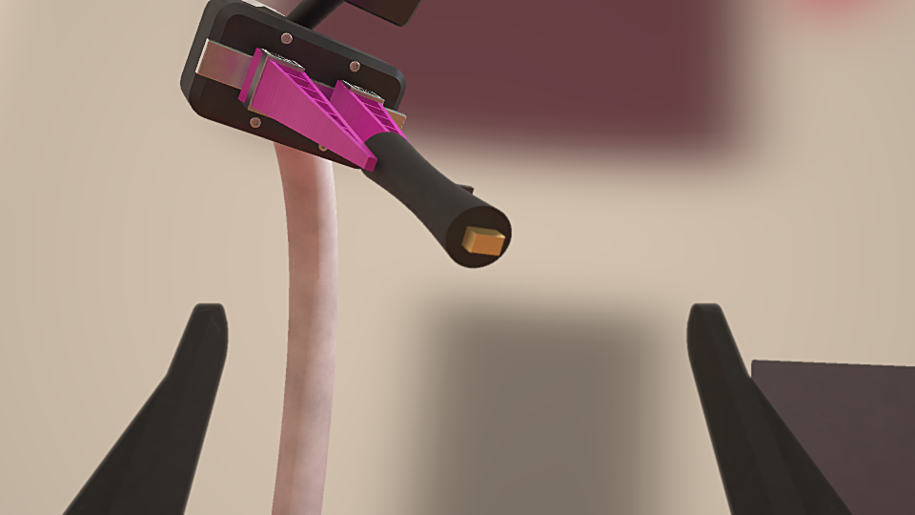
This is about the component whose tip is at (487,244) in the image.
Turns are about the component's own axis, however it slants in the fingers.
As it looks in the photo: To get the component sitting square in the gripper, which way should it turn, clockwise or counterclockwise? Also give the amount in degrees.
9° clockwise

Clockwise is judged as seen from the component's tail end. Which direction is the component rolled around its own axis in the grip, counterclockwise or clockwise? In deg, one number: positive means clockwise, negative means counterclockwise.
+9

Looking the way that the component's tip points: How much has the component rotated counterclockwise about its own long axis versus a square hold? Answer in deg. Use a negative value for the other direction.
-9
